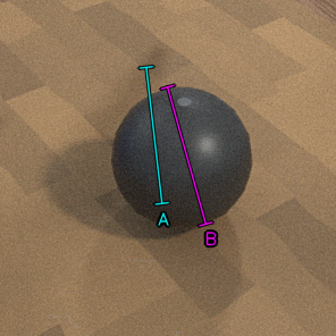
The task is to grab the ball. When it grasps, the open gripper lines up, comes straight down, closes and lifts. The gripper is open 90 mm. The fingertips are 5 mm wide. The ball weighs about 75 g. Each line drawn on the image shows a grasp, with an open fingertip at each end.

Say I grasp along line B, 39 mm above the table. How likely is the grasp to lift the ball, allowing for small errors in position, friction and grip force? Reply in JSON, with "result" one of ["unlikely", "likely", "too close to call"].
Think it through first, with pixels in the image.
Open fingertips: (167, 87) and (205, 224)
Way in: clear.
The fingers overlap it by 23 mm from their tips.
Width at the pads: 59 mm
Once gripped, the pads press on it about 10° from head-on.
Weight: about 75 g
Center of mass: (181, 157), 2 mm horizontally from the middle of where it's gripped
The pads can hold that.
Answer: {"result": "likely"}
